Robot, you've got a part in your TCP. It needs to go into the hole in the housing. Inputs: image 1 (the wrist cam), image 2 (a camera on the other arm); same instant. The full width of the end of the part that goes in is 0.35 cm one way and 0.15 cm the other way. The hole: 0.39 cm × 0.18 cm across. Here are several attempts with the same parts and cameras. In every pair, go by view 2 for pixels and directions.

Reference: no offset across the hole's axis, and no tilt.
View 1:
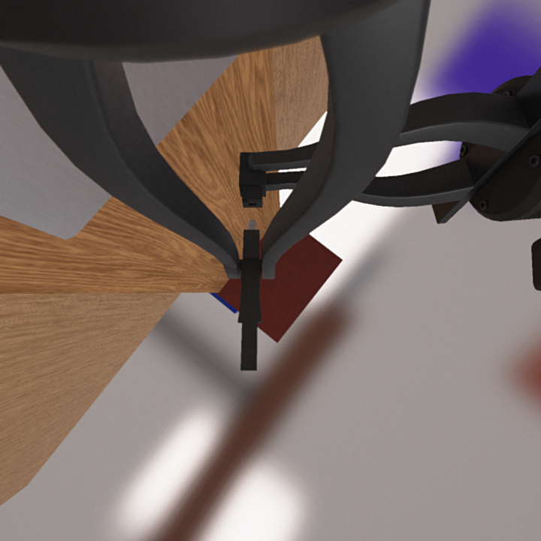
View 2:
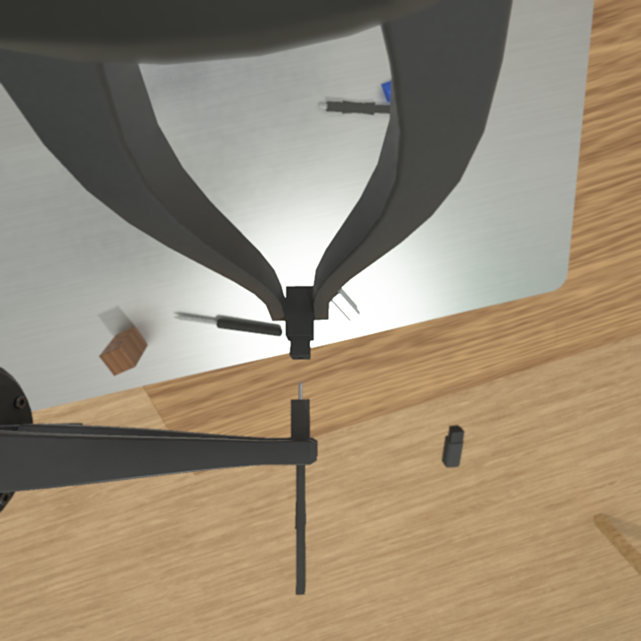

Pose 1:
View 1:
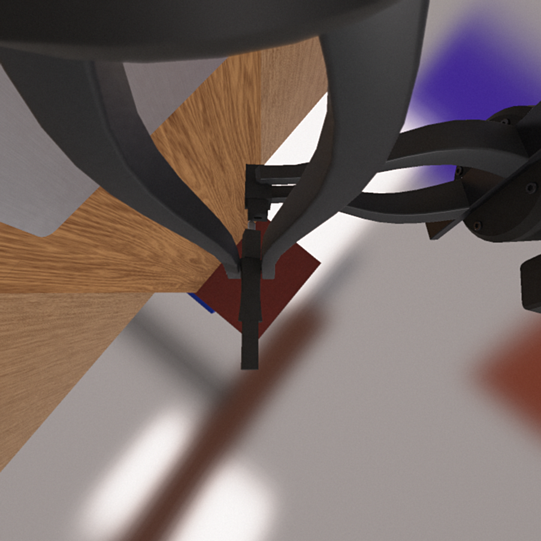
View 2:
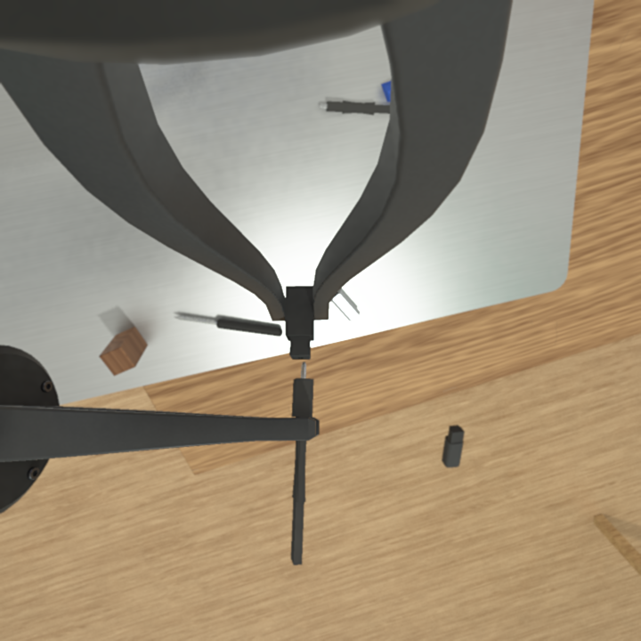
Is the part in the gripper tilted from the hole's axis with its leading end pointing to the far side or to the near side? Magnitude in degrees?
0°
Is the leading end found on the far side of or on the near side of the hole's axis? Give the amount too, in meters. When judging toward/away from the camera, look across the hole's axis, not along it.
0.0026 m to the far side
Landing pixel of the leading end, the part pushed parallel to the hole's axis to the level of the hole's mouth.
(304, 359)
